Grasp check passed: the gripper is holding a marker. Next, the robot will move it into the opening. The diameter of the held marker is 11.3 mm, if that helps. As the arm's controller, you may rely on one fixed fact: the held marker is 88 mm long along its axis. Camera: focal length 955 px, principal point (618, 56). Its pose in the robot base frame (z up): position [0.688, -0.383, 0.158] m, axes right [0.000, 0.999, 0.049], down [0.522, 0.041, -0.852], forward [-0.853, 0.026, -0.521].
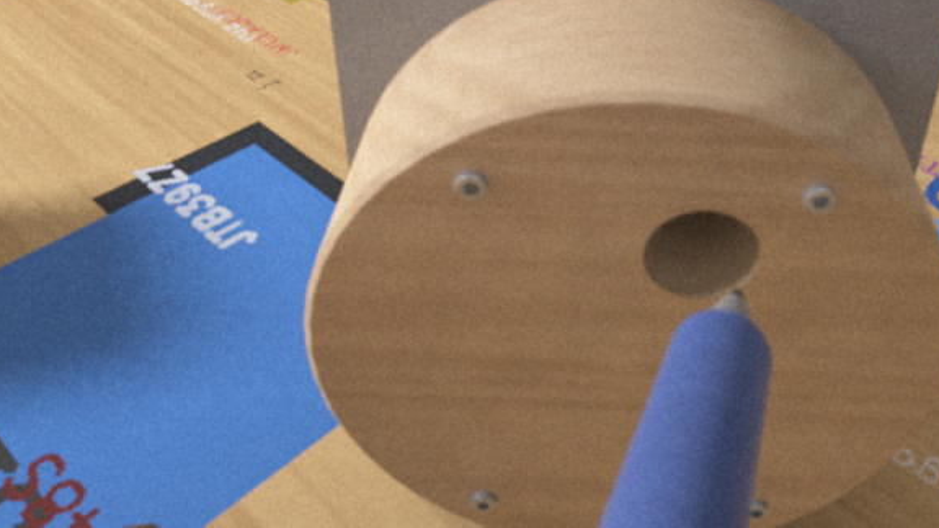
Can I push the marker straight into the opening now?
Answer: Not yet. Tilt the marker's tail end 10° right and 24° farther from the camera, pivoting on its leading end. Shift the marker 4.0 mm left. Then push it straight in.

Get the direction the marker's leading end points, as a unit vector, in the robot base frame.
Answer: [-0.90, 0.24, -0.36]

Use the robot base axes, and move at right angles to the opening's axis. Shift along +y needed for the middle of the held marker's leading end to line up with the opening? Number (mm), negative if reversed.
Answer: -4.1

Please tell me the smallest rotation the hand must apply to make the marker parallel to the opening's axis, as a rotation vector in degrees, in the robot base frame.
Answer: [0, 22, 14]

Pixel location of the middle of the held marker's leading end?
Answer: (737, 293)

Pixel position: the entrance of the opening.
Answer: (702, 256)

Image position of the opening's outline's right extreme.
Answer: (761, 249)

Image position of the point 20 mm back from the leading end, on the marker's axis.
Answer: (718, 365)

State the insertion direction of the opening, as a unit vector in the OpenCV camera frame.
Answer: [0.00, -0.52, 0.85]

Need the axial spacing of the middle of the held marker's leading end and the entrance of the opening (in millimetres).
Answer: 6.5

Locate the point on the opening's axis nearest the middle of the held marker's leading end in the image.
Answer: (705, 291)

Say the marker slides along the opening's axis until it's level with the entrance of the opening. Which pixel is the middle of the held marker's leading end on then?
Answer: (732, 257)

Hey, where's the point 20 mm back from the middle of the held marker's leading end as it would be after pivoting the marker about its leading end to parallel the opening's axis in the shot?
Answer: (756, 426)
